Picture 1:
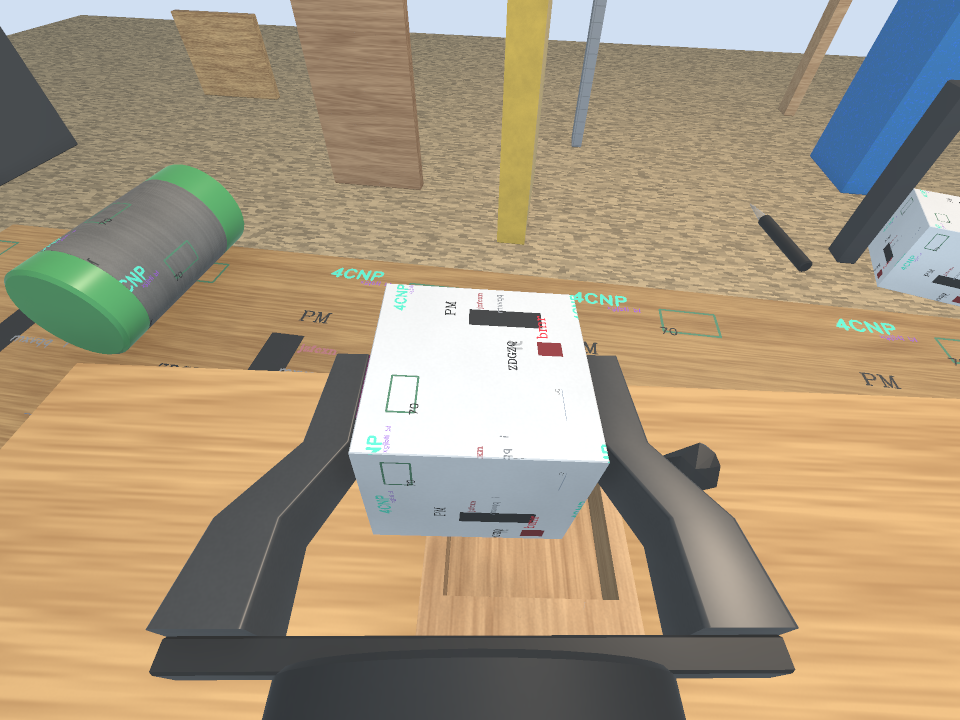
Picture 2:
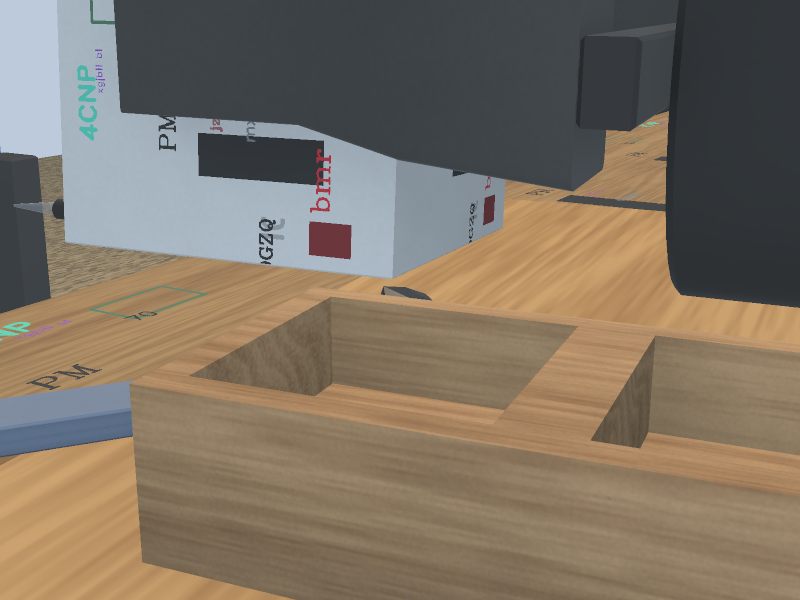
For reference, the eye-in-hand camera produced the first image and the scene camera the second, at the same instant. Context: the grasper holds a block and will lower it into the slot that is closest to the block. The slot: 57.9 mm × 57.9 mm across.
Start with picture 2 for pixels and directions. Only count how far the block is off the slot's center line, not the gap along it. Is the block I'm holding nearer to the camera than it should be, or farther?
It's nearer than it should be.
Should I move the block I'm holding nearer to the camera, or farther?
I should move it farther.
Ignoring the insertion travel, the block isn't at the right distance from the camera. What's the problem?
It's too close to the camera.
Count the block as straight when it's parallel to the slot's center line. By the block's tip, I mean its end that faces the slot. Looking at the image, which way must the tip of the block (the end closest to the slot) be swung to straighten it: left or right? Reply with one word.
right
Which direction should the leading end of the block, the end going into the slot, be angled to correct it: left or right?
right
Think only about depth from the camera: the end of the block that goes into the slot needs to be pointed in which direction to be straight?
Away from the camera
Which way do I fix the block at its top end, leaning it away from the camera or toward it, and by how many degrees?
Toward the camera, 3°
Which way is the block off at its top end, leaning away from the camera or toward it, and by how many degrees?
Away from the camera, 3°
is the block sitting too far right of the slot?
no
